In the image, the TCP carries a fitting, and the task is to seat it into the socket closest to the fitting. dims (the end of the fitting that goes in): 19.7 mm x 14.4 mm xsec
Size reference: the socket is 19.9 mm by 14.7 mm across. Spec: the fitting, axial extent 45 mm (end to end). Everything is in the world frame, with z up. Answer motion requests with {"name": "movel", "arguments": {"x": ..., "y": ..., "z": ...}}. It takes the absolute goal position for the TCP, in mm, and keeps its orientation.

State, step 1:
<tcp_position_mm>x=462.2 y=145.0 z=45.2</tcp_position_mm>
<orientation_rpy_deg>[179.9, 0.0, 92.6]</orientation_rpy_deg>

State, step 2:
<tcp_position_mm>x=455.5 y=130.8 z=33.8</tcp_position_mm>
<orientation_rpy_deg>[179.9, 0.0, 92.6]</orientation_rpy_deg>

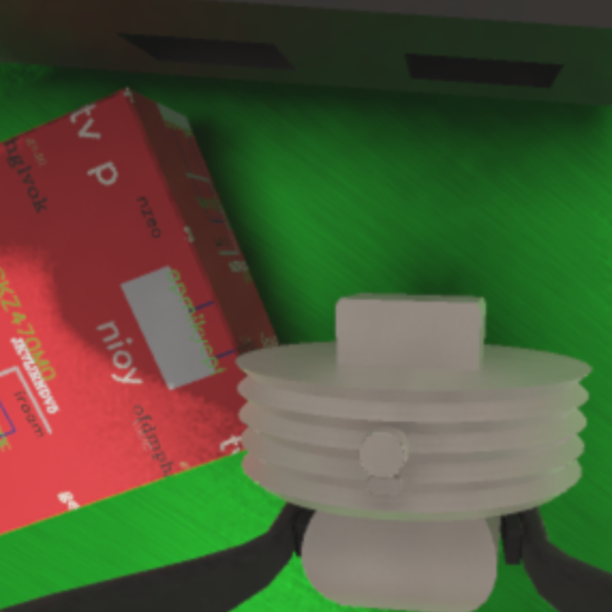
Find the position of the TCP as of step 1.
x=462.2 y=145.0 z=45.2
